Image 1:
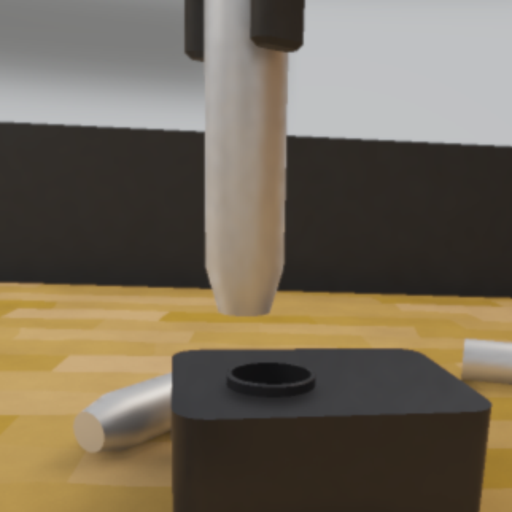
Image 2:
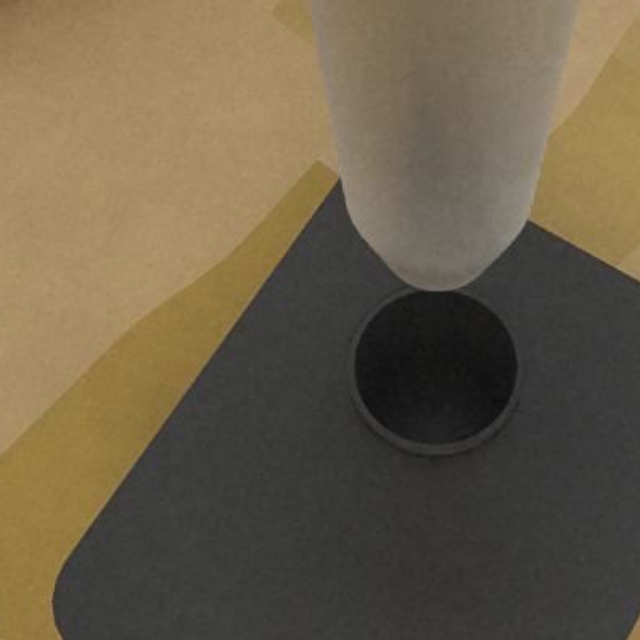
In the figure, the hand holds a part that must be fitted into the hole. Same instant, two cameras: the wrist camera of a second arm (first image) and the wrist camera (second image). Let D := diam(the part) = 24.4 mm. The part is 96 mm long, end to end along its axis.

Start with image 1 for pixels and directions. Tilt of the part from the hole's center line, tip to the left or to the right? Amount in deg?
0.2° right
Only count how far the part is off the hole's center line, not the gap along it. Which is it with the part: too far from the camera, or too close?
Too close to the camera, 7.2 mm.
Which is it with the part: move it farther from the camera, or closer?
Move it farther from the camera, 7.2 mm.
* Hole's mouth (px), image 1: (271, 372)
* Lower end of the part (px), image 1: (244, 311)
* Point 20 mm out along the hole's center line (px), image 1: (272, 315)
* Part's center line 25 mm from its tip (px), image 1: (245, 232)
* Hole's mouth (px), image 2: (435, 365)
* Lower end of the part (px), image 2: (437, 238)
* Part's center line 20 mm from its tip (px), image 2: (439, 160)
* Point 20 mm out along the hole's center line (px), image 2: (436, 320)
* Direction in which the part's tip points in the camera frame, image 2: [-0.01, 0.24, 0.97]
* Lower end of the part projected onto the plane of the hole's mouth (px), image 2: (436, 299)
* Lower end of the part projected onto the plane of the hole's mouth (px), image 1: (243, 378)
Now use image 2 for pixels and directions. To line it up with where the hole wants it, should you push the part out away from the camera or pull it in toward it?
Pull in
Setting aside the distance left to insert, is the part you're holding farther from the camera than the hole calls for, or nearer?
Farther
